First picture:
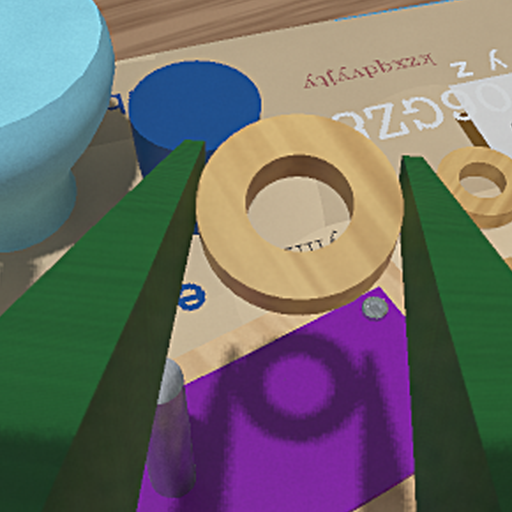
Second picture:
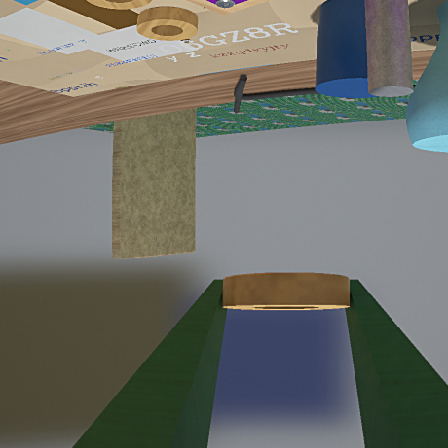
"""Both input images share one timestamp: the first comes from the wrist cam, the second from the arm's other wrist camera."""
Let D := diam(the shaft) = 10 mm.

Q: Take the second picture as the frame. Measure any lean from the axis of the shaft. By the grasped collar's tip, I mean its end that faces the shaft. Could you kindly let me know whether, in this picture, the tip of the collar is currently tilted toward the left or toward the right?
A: The tip is tilted toward the left.

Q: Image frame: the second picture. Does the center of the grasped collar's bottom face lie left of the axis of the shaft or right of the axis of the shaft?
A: Left

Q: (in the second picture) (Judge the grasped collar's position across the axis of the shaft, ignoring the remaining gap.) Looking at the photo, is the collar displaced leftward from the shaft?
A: Yes

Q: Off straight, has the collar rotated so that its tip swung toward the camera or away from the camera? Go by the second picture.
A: Away from the camera

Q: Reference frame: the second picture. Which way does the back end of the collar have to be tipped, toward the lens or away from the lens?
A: Away from the lens

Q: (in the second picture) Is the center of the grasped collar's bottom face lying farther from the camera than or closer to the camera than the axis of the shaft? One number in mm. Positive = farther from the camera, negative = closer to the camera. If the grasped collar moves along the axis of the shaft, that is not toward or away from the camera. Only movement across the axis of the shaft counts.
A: 1.7
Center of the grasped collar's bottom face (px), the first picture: x=298, y=222
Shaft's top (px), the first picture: x=155, y=379
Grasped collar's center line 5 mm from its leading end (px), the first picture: x=299, y=206
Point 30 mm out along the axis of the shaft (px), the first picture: x=139, y=280
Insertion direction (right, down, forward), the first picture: [-0.05, 0.69, 0.72]
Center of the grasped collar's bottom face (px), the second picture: x=286, y=279
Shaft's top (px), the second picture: x=390, y=91
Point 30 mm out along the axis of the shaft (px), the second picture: x=392, y=228
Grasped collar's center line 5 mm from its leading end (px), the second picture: x=286, y=301
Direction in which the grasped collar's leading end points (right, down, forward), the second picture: [0.00, -0.96, 0.27]
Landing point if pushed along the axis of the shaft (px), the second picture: x=286, y=94
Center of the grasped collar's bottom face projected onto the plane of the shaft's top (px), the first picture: x=287, y=370

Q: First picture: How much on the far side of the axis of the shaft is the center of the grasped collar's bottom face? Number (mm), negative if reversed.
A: 0.8
